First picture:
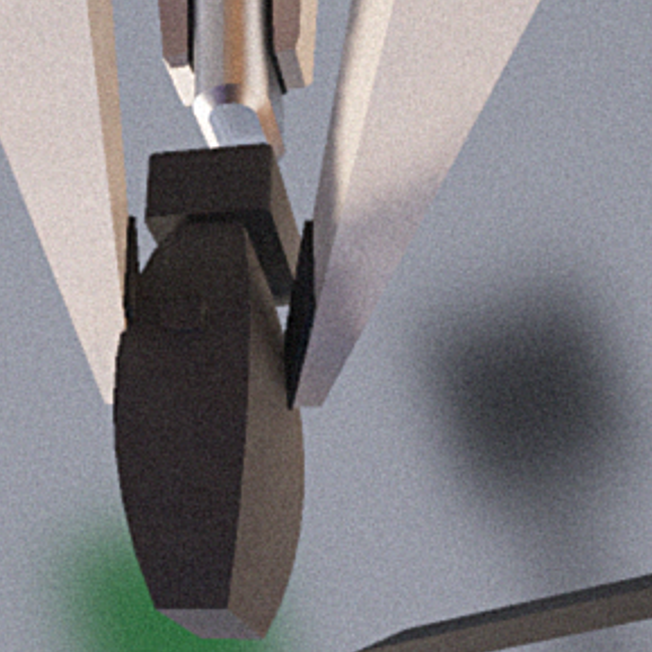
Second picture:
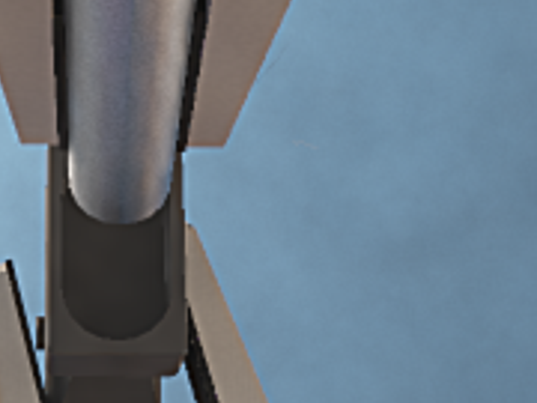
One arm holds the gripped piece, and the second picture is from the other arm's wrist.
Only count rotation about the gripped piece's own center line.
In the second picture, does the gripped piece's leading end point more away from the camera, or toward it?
toward
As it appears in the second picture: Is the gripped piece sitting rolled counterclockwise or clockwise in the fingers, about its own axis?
clockwise
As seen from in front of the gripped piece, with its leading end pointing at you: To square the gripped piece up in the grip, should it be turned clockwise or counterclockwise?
counterclockwise
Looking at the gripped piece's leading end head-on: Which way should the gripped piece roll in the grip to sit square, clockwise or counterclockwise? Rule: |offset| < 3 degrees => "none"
counterclockwise
